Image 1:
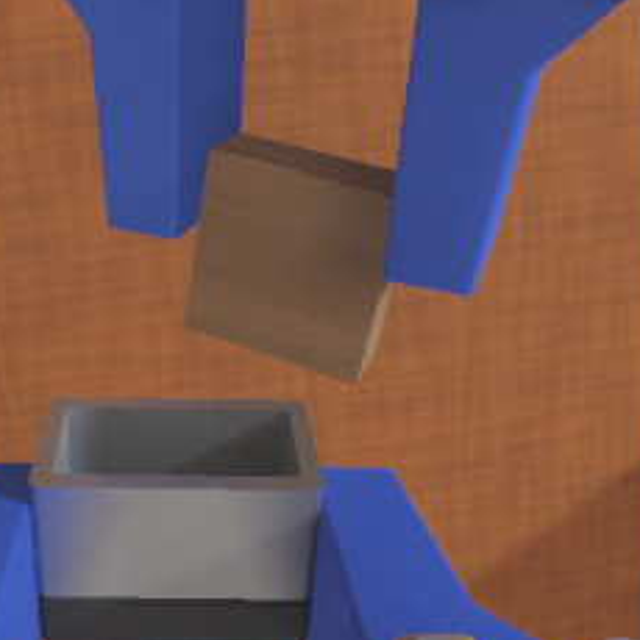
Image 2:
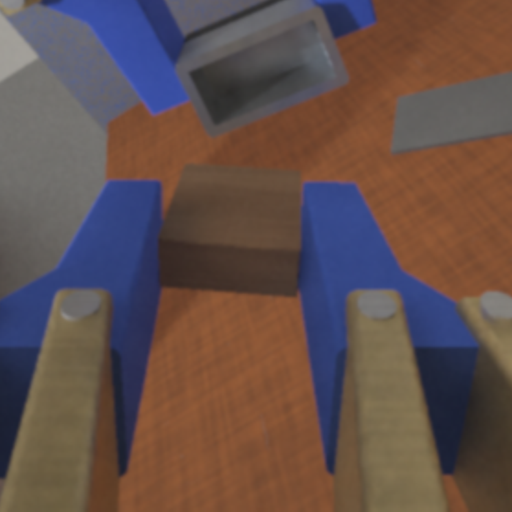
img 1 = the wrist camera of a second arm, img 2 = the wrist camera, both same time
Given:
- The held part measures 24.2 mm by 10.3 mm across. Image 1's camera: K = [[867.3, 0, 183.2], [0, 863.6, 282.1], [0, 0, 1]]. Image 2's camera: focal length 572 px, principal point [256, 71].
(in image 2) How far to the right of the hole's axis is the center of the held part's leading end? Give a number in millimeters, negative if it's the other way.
-5.4
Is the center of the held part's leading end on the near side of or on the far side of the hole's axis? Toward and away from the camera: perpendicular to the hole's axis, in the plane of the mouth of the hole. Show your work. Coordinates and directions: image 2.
Image 2: leading end at [242, 187], hole at [262, 74]
Image 1: leading end at [279, 340], hole at [177, 440]
Let g be the gap along the axis, d the offset away from image 2's camera, and s the offset to the right in image 2
s ≈ -5.4 mm
In image 2 it looks 23.2 mm out along the axis: 0.34 g + 0.94 d + 0.07 s = 23.2
In image 1 it looks 13.6 mm out along the axis: 0.81 g + 0.55 d + 0.2 s = 13.6
Solving: g = 1.4 mm, d = 24.6 mm
Answer: Far side
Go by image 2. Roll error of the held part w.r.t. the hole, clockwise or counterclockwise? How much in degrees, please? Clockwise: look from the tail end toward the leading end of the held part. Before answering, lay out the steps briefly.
Across its leading end, its midline runs from [185, 183] to [299, 191]
Matched to the hole, that would run from [191, 204] to [295, 169]
So it's rolled about 25° clockwise
Answer: Clockwise, 25°
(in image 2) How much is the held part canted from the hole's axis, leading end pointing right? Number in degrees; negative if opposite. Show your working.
Leading end at [242, 187]
20 mm back along its center line: [231, 248]
If it were straight, that would be at [243, 245]
The difference has a component of 12.0 px left
At about 5.59 px/mm, that's 12.0 / 5.59 = 2.1 mm
Its tail end leans asin(2.1 / 20) = 6° that way, so its leading end points right
Answer: 6
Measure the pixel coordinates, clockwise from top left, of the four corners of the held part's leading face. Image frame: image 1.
[183, 327], [213, 300], [375, 352], [356, 386]
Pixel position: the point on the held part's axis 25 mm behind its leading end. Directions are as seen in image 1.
[315, 165]
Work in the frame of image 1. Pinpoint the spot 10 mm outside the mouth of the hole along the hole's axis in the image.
[178, 364]
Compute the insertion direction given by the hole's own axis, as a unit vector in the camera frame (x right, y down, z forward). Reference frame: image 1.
[-0.02, 0.90, 0.43]
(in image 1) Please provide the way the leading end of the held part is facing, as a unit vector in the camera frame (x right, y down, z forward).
[-0.13, 0.89, 0.43]
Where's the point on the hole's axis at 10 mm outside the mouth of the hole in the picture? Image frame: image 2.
[264, 92]
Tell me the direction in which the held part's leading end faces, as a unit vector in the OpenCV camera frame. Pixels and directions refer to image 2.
[0.07, -0.36, 0.93]
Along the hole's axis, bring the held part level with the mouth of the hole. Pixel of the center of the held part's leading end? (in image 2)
[242, 183]
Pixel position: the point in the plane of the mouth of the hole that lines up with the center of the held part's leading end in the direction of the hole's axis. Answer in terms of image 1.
[278, 350]
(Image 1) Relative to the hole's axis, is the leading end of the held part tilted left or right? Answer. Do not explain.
Left
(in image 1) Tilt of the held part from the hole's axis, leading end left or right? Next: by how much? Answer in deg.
Left, 6°
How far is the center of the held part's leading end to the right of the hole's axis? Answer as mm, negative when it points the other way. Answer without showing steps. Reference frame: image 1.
12.1
